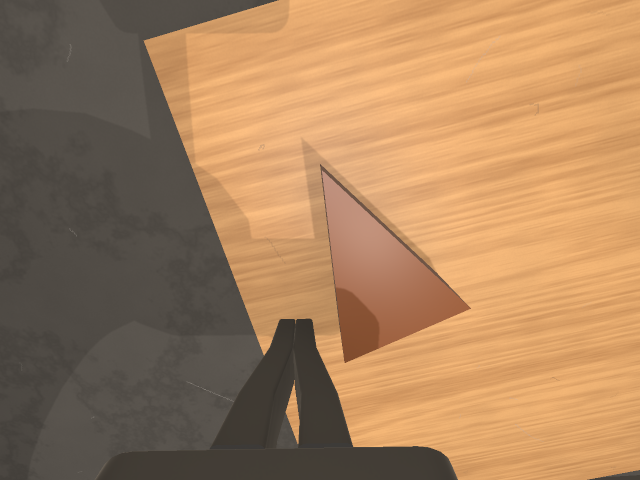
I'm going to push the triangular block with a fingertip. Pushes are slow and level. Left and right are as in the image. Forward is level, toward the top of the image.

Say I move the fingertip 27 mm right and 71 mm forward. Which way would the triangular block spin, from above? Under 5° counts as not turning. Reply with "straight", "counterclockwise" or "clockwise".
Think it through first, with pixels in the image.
The push goes from (296, 337) to (349, 206).
In the image, it goes mostly up.
The center of mass is at (373, 270). Projected to the push's height, it's at (370, 264).
The push's line passes left of the center of mass.
Pushing up, left of the center of mass, turns it clockwise.
Answer: clockwise

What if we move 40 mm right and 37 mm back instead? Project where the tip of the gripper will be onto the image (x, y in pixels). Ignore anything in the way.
(366, 390)

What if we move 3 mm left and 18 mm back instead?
(291, 364)
